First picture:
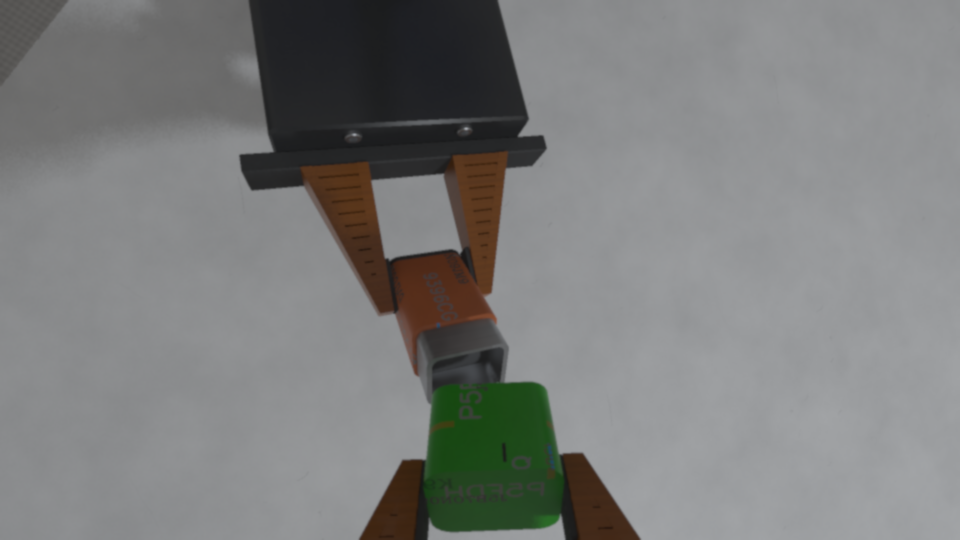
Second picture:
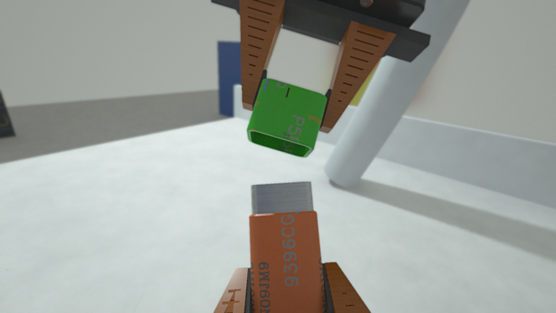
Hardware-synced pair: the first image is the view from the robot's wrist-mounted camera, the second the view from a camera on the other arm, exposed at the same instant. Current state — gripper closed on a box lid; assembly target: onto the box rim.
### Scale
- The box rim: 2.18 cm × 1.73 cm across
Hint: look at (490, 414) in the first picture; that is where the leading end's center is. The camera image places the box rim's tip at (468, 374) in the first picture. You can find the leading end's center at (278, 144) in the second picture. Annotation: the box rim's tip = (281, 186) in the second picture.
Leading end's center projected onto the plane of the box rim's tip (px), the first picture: (468, 365)
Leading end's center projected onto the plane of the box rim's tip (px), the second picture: (281, 184)

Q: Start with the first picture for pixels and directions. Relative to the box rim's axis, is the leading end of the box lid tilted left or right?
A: Right

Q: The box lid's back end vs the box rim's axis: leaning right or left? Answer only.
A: Left

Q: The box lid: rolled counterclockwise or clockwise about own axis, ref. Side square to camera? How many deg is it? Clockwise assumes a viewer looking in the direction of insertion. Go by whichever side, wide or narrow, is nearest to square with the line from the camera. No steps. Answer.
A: 0.0°

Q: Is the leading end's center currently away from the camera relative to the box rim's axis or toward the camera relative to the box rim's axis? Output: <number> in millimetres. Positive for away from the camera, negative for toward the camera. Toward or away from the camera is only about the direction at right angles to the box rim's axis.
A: -3.2

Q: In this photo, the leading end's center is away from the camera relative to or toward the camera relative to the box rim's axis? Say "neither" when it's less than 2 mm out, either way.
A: Toward
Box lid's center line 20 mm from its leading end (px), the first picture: (494, 501)

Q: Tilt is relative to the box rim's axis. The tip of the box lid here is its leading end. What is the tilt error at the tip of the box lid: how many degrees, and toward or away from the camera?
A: 7.6° away from the camera

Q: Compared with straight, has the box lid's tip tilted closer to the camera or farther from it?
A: Farther from the camera.
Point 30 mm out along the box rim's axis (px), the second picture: (276, 113)
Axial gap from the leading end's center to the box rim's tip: 15.4 mm

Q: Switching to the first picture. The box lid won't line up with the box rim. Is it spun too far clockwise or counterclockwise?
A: It's spun 5.5° too far counterclockwise.

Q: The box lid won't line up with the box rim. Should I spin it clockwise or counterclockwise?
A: Spin it 5.5° clockwise.

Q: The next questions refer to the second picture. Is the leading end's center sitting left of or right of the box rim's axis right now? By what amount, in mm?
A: Right, 0.1 mm
